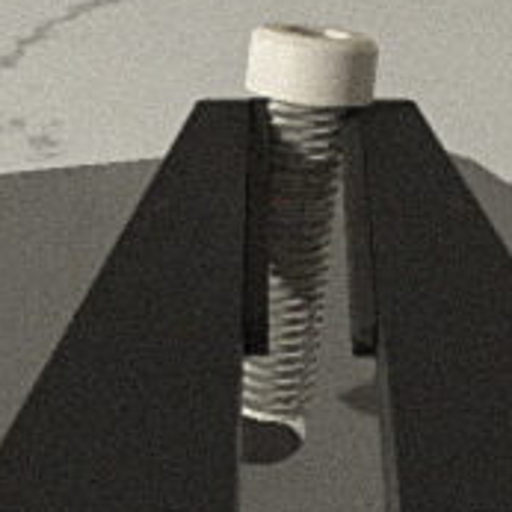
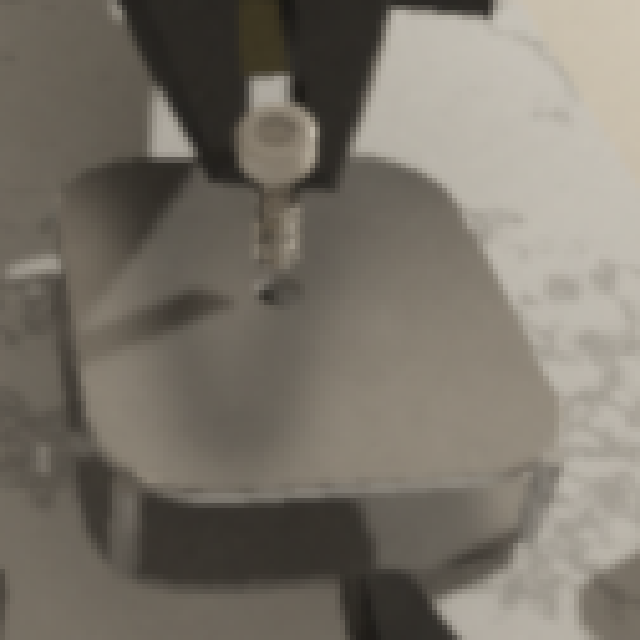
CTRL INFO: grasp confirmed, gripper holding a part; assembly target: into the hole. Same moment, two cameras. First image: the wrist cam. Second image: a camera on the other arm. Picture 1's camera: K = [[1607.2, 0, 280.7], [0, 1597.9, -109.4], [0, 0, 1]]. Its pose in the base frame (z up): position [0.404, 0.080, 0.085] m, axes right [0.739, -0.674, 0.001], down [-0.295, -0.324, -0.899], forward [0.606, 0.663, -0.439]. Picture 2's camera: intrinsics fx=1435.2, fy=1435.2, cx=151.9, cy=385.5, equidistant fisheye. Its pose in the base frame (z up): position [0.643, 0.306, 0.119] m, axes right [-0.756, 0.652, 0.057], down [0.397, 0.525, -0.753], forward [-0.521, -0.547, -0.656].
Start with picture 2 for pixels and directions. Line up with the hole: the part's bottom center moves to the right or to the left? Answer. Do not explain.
Right
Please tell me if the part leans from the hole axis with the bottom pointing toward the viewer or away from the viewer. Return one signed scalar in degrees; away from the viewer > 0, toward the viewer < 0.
24
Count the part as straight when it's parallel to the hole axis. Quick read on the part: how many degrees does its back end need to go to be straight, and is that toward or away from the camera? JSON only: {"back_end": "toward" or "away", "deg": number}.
{"back_end": "away", "deg": 24}
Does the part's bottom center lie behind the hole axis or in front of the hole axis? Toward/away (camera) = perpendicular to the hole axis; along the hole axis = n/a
Behind
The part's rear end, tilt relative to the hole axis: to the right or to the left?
Left
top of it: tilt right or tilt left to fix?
right
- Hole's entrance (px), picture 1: (260, 431)
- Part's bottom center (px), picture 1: (271, 407)
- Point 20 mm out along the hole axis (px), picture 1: (259, 275)
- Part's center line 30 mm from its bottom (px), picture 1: (307, 105)
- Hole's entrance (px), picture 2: (279, 290)
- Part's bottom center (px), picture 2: (276, 252)
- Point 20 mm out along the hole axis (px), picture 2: (292, 198)
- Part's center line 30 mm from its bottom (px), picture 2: (276, 156)
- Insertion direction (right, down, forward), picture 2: [-0.06, 0.75, 0.66]
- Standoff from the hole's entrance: 6 mm
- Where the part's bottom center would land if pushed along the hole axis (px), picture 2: (272, 280)
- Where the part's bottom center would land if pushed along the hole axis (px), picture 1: (271, 454)
